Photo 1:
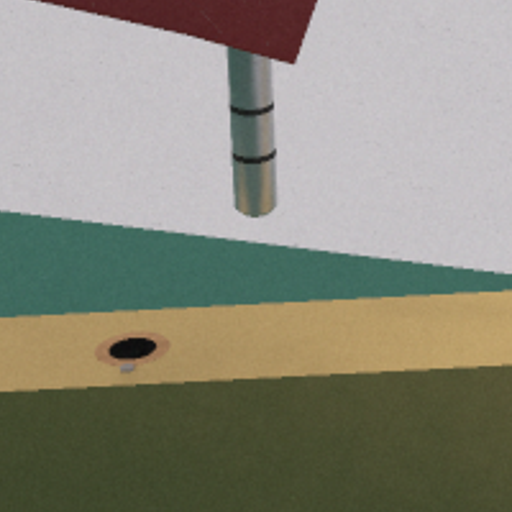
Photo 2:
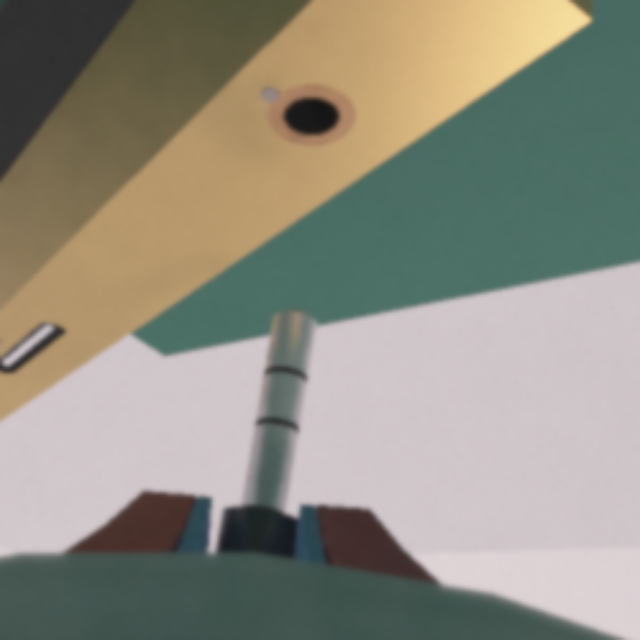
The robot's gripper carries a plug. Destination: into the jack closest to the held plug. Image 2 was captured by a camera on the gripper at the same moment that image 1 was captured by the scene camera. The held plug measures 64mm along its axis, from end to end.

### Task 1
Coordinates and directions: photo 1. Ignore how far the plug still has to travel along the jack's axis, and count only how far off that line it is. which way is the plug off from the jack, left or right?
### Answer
right

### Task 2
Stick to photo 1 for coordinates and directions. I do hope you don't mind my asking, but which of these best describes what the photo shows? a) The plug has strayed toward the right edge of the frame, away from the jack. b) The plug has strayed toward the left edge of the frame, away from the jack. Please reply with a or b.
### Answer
a

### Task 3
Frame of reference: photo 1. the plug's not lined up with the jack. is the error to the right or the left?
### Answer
to the right

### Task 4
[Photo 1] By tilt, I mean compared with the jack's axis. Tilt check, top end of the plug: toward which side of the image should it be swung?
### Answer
Left

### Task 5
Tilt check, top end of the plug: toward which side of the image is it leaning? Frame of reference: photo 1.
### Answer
Right

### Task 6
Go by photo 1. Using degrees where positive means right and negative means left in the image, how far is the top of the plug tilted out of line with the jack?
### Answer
2°

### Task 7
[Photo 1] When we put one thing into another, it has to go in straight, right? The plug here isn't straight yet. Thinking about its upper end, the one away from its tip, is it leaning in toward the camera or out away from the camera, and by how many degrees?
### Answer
In toward the camera, 4 degrees.

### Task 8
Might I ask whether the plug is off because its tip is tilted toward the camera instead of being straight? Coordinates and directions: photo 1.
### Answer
No

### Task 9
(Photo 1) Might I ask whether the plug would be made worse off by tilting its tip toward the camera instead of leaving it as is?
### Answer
No

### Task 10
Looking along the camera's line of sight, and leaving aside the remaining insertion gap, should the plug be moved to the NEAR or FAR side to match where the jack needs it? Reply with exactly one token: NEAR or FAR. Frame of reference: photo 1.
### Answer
NEAR

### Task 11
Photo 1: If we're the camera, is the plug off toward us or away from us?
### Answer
away from us
